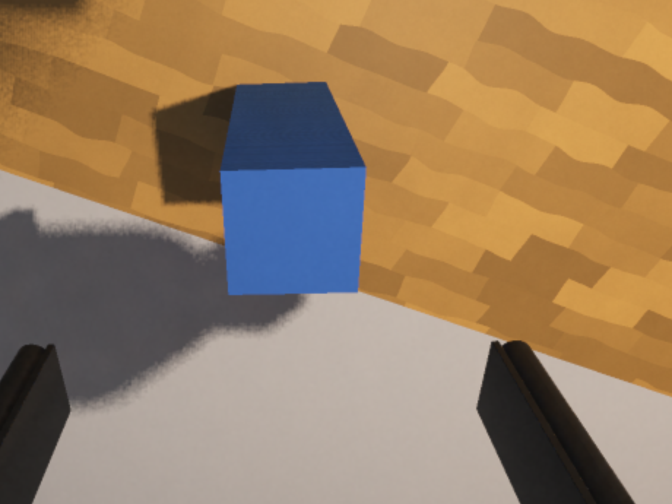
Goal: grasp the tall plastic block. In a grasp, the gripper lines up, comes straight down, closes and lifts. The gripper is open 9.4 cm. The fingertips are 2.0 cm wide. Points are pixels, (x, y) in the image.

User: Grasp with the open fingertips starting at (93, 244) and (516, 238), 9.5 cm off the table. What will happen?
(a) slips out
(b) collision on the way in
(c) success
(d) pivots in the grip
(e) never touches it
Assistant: e
